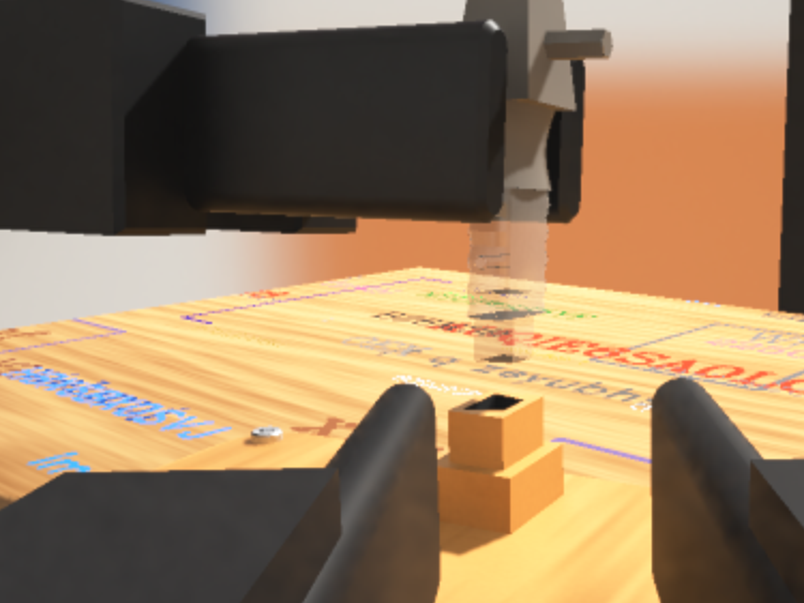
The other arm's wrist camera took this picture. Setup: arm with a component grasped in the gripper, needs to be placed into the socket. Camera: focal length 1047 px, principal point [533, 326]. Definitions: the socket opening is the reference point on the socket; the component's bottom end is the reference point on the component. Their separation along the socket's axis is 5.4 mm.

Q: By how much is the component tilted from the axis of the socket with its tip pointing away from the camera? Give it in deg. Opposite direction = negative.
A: -5
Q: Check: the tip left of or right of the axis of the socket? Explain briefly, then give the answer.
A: Tip at [505, 359], socket at [496, 403]
Gap along the axis ≈ 5.4 mm
Pushed straight in, it lands at [506, 399]
Its miss has a component of 9.5 px right
Scale that way ≈ 7.63 px/mm
Offset = 9.5 / 7.63 = 1.2 mm
=> right
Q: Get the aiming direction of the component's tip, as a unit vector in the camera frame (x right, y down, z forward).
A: [-0.03, 0.99, 0.11]
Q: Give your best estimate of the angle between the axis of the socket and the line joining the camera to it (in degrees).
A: 75 degrees
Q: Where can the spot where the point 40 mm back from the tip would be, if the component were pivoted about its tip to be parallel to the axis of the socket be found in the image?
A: [501, 43]
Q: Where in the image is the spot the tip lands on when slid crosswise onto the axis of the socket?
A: [496, 362]
